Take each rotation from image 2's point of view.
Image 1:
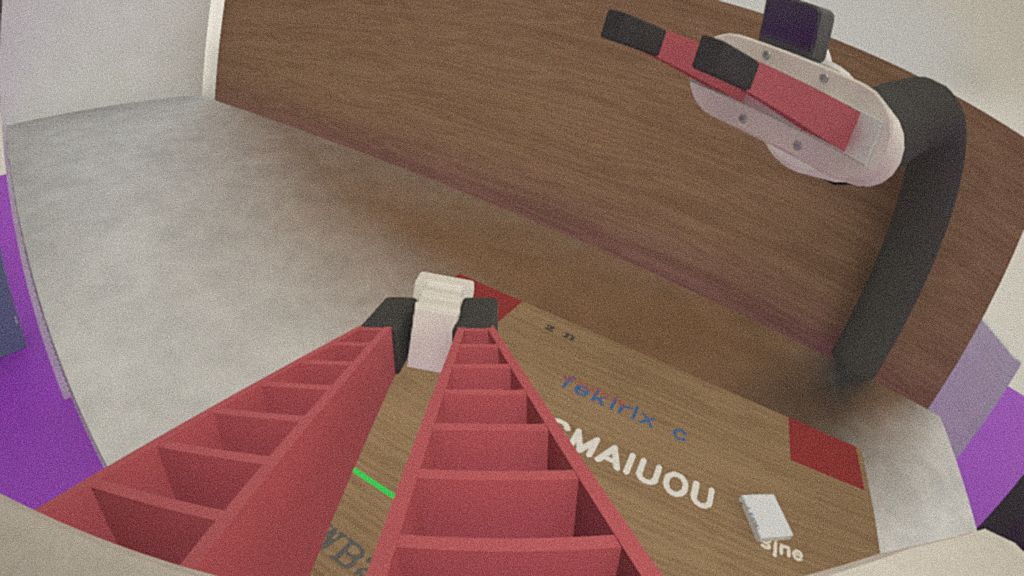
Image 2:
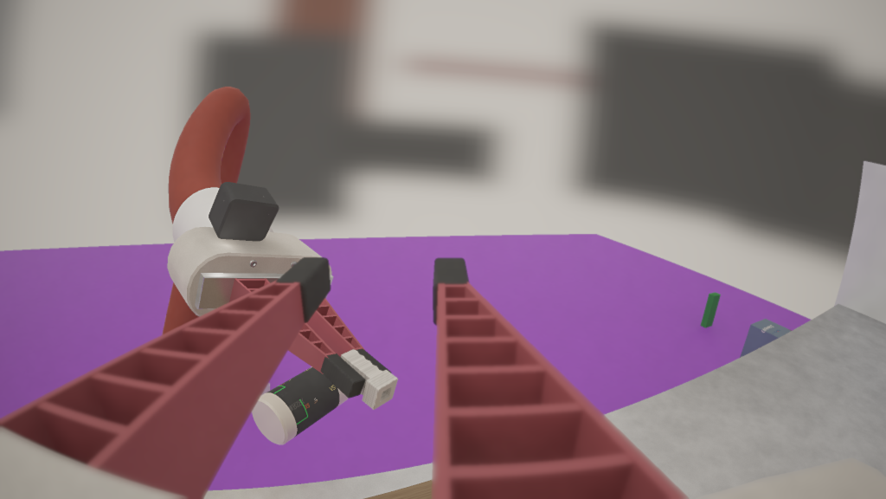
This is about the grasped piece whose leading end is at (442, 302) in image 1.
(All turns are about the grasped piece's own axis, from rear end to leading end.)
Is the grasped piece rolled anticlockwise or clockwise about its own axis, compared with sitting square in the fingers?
Anticlockwise

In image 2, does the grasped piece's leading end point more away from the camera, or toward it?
Toward
